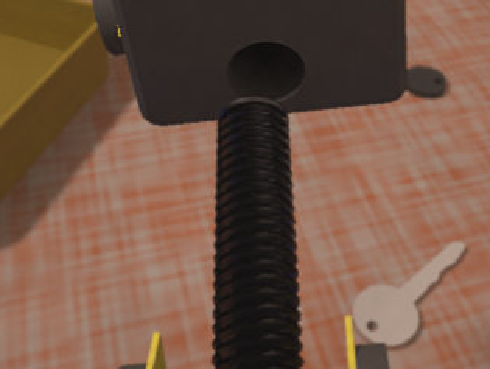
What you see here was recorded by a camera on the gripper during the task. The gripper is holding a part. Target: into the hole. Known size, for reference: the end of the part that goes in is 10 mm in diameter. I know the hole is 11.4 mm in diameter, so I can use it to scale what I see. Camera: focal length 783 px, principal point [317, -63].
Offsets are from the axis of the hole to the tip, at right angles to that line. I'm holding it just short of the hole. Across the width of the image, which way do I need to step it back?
To the right.
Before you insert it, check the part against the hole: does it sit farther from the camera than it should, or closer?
Farther
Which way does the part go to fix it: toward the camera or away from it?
Toward the camera, 0.8 mm.
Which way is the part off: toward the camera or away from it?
Away from the camera, 0.8 mm.
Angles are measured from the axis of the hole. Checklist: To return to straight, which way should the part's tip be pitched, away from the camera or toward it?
The tip should be pitched 12° away from the camera.
